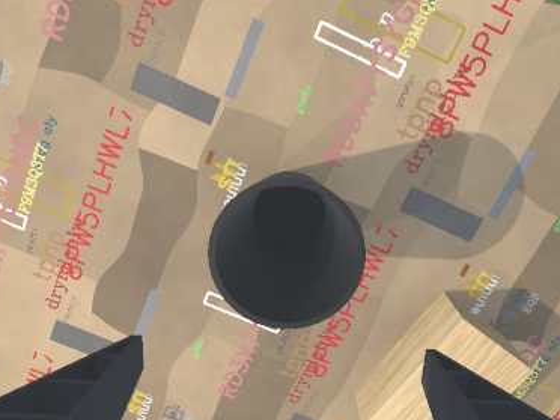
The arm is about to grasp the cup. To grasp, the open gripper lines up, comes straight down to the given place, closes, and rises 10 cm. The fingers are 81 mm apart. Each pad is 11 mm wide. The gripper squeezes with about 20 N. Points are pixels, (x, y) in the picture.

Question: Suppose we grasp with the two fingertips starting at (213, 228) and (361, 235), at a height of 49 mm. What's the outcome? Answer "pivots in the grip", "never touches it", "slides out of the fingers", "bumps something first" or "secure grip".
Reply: secure grip
